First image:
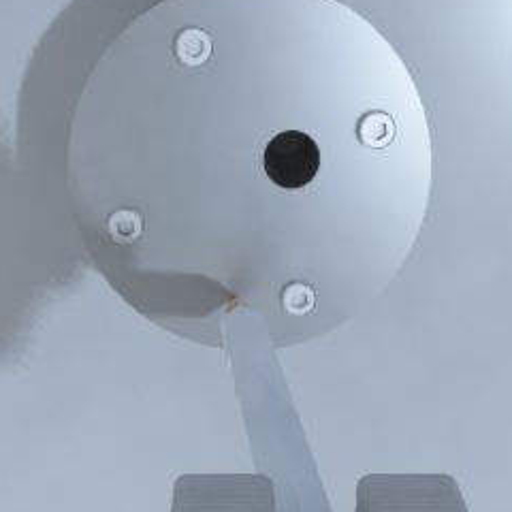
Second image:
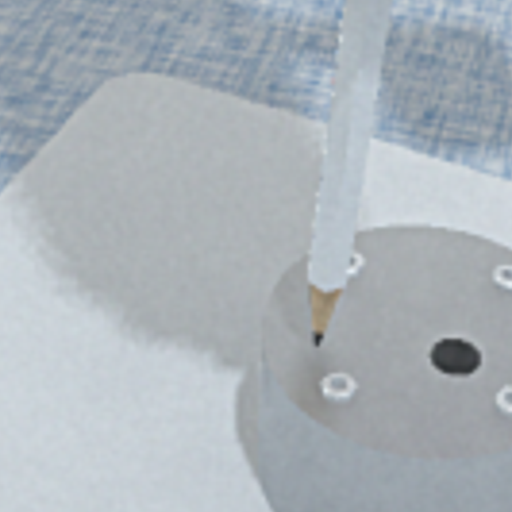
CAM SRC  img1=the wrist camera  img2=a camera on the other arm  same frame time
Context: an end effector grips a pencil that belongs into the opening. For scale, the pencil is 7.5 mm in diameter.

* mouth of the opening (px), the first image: (291, 159)
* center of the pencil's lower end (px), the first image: (233, 297)
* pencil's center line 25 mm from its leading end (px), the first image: (246, 341)
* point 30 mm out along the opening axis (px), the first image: (301, 199)
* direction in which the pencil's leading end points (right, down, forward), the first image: [-0.08, -0.43, 0.90]
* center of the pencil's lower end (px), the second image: (316, 345)
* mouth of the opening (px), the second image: (455, 356)
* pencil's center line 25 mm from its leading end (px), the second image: (331, 245)
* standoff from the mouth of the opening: 0.2 mm
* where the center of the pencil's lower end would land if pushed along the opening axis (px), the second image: (316, 346)
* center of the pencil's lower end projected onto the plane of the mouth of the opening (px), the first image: (233, 297)

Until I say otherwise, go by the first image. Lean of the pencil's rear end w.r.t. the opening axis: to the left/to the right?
right

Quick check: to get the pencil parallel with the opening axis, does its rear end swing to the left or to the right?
left

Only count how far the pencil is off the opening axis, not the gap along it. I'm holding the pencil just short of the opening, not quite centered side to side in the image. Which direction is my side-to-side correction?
Rightward.

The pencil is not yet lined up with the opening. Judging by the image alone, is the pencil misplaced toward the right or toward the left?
Toward the left

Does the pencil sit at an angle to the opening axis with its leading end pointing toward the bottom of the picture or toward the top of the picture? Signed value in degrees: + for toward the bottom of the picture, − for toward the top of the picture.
+1

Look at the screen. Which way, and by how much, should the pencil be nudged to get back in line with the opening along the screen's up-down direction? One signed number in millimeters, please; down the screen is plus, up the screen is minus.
-22.5 mm

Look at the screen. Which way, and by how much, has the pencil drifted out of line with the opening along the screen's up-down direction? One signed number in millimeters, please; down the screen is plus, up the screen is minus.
+22.5 mm

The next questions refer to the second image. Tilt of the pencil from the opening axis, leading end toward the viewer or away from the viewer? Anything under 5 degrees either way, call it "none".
none

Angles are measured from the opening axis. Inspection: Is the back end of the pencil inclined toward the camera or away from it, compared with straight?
The back end is inclined 3° toward the camera.

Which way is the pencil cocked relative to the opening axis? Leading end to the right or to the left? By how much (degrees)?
3 degrees left

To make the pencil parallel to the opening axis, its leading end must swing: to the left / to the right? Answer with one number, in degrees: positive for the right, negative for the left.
+3
